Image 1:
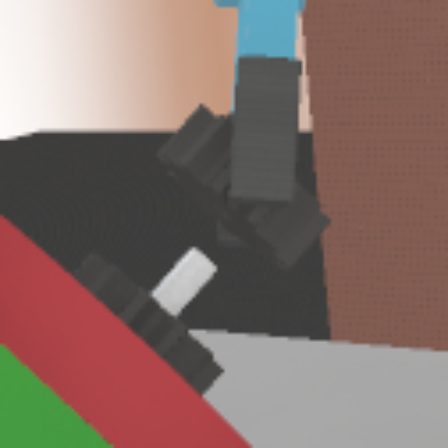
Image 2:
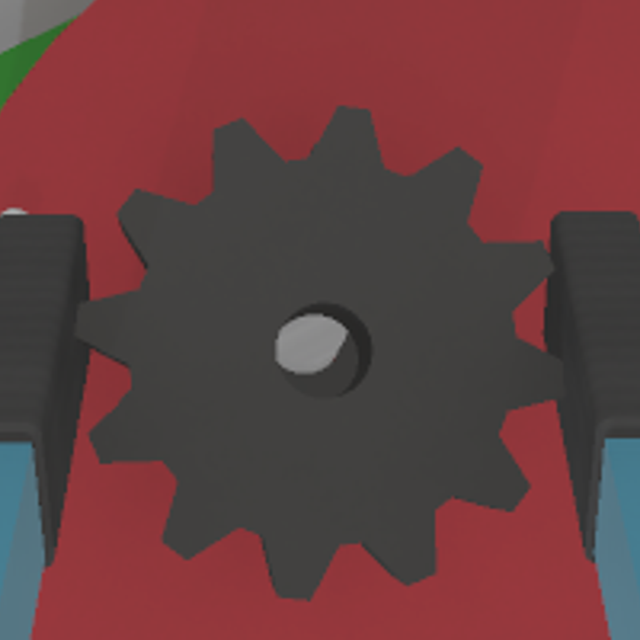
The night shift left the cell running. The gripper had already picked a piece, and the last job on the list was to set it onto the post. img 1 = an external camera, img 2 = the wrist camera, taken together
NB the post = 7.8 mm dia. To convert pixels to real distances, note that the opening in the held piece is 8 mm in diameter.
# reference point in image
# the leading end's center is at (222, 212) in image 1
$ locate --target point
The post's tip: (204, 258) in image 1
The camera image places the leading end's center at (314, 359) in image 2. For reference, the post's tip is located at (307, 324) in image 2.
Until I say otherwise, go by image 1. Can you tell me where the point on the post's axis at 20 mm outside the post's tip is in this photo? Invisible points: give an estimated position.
(261, 194)

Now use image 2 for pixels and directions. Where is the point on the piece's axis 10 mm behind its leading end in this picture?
(321, 353)

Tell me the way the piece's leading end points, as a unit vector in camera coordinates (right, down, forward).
[-0.08, 0.08, 0.99]

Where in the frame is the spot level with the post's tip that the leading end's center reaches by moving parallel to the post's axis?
(311, 365)

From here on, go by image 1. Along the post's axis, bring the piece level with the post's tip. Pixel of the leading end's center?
(191, 247)

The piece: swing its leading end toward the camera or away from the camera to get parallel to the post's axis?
Toward

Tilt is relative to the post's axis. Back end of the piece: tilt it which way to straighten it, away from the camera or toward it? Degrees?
Away from the camera, 2°
